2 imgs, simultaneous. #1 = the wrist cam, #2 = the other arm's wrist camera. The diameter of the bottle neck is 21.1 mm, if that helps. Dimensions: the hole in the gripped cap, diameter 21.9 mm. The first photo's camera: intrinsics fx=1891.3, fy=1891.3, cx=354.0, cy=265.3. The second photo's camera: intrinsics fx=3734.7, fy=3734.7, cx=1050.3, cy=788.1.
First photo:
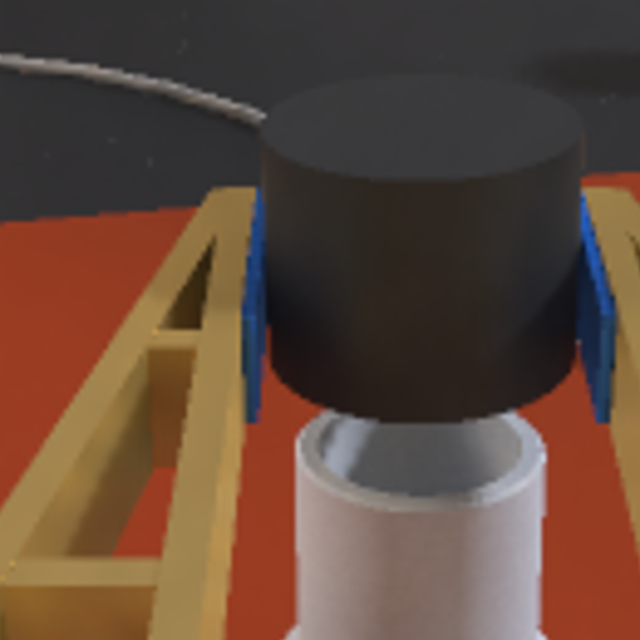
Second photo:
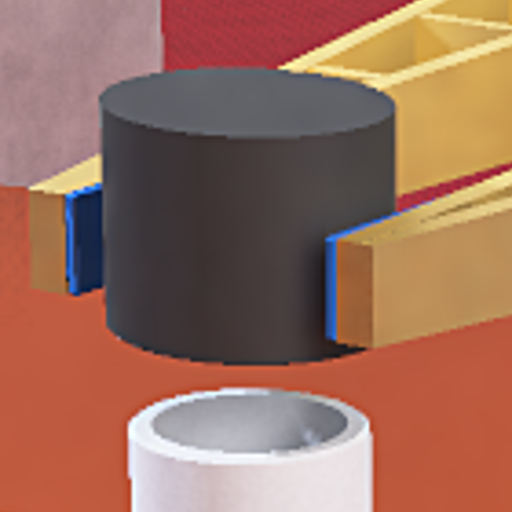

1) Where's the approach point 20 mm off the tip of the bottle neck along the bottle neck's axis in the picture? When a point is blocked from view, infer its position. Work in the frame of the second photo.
(243, 203)
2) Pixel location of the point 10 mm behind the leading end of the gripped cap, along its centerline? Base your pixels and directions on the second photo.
(250, 213)
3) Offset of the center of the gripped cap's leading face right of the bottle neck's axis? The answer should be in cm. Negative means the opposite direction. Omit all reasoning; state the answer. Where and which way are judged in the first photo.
0.00
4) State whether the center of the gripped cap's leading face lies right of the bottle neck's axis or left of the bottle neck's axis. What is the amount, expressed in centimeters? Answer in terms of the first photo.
0.00 cm
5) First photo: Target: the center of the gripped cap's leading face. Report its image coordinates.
(421, 353)
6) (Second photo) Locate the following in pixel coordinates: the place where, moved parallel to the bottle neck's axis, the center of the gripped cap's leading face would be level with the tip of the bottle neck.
(255, 420)
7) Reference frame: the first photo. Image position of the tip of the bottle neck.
(420, 444)
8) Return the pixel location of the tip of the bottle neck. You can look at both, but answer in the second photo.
(250, 422)
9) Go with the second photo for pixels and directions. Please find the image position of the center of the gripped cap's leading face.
(252, 324)
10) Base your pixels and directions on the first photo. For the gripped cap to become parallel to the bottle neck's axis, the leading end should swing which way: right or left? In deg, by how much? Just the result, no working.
1 degree left
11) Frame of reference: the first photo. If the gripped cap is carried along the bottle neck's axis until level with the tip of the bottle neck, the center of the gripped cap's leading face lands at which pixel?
(420, 449)
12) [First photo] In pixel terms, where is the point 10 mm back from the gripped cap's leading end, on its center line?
(421, 241)
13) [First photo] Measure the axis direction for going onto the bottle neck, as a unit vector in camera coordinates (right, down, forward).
[0.00, 0.92, 0.40]
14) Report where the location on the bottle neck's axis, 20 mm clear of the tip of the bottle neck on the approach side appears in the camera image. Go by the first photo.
(423, 224)
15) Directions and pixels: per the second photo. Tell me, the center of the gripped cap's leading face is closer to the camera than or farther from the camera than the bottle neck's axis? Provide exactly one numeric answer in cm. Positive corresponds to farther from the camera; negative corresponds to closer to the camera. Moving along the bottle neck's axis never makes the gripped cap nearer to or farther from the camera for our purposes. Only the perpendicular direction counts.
0.07
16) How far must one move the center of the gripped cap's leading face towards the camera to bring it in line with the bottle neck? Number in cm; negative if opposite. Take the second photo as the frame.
0.07
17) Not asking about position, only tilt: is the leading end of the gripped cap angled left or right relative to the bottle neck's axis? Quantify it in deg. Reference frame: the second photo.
1 degree left
